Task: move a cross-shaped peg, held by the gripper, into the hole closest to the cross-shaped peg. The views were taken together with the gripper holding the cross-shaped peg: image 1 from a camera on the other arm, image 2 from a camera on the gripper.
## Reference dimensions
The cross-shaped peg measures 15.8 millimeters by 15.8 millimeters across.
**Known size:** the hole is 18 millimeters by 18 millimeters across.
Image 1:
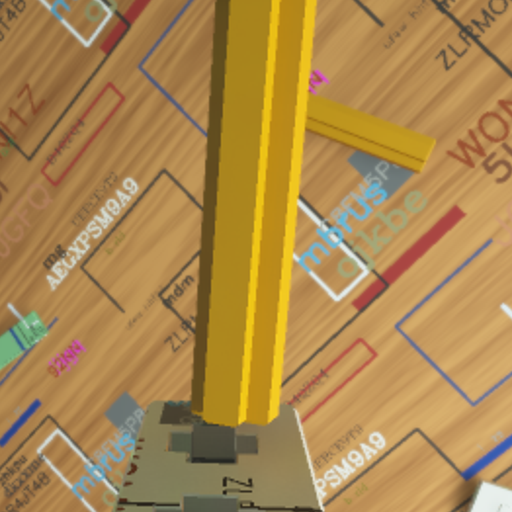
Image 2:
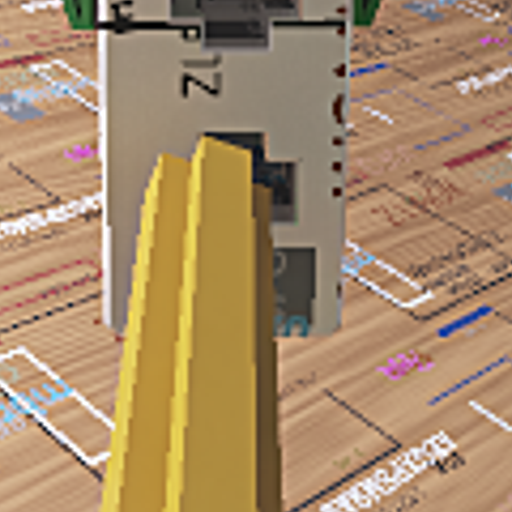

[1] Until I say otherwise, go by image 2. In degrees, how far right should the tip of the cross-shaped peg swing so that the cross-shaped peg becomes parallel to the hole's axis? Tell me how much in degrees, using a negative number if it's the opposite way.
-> -3
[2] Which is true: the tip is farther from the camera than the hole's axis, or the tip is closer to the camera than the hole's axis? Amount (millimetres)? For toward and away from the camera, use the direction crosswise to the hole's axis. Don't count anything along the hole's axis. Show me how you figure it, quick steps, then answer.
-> Image 2: tip at [207, 188], hole at [233, 193]
Image 1: tip at [233, 416], hole at [213, 442]
Let g be the gap along the axis, d the offset away from image 2's camera, and s the offset to the right in image 2
s ≈ -3.7 mm
In image 2 it looks -1.1 mm out along the axis: 0.32 g + 0.95 d + 0.03 s = -1.1
In image 1 it looks 5.0 mm out along the axis: 0.9 g + 0.43 d - 0.03 s = 5.0
Solving: g = 7.1 mm, d = -3.4 mm
Answer: Closer, 3.4 mm
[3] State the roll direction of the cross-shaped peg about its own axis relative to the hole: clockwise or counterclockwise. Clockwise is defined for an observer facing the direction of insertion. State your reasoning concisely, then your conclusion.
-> Across its tip, its midline runs from [159, 172] to [255, 205]
Matched to the hole, that would run from [156, 187] to [258, 189]
So it's rolled about 20° clockwise
Answer: Clockwise
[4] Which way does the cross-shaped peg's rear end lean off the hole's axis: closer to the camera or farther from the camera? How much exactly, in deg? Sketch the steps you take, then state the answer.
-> If it were straight, the cross-shaped peg would be seen about 18° from end-on
It's seen about 27° from end-on
Its rear end leans 27 - 18 = 9° farther from the camera, so its tip points closer to the camera
Answer: Farther, 9 deg
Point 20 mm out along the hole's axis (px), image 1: [215, 348]
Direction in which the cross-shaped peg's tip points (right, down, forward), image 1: [-0.06, 0.98, 0.21]
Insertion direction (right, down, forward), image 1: [-0.01, 0.94, 0.35]
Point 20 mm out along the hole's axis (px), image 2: [239, 241]
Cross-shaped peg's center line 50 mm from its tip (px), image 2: [196, 404]
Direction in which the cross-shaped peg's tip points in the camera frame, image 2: [0.11, -0.42, 0.90]
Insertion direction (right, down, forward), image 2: [0.07, -0.27, 0.96]
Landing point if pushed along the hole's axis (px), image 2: [206, 173]
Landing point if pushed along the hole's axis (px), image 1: [232, 449]
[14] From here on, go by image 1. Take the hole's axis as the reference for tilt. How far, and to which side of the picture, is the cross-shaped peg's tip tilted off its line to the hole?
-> 2° to the left
